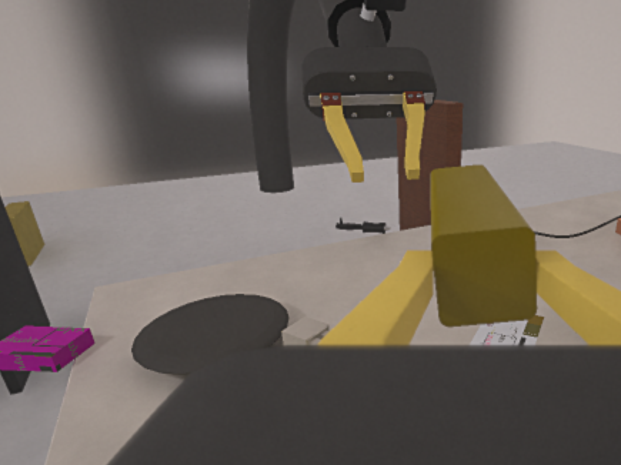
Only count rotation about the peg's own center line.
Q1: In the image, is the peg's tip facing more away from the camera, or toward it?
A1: away

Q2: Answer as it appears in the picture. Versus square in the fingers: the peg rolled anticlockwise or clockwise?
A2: anticlockwise

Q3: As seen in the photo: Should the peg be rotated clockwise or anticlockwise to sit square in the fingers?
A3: clockwise

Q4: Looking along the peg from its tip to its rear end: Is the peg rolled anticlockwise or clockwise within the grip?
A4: clockwise
